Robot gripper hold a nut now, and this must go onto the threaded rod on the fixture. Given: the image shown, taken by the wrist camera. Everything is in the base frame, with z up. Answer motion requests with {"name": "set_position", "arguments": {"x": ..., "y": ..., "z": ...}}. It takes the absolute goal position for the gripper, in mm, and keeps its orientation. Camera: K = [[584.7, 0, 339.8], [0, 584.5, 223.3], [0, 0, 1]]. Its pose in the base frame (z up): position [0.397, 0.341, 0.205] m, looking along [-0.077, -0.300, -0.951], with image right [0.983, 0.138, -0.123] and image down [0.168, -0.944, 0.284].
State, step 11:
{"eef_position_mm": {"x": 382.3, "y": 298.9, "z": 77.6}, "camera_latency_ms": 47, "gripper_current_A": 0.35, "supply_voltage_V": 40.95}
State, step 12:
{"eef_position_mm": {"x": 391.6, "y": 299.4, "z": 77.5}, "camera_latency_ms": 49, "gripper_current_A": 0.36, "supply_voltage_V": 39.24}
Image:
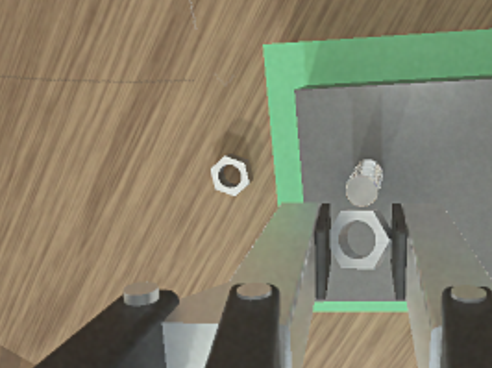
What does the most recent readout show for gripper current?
0.36 A
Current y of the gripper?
299.4 mm
